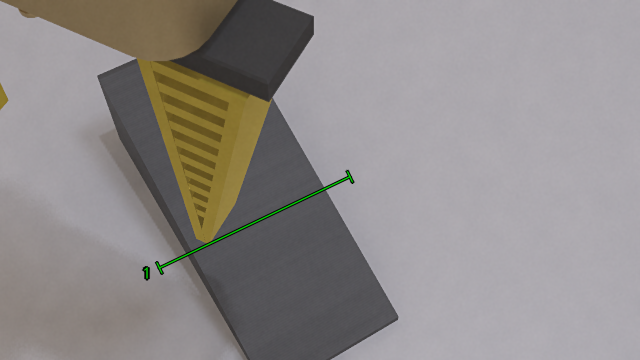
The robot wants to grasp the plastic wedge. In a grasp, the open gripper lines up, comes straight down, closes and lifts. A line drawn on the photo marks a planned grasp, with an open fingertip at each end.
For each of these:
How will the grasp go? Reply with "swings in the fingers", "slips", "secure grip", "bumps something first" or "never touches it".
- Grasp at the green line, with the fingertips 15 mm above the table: secure grip
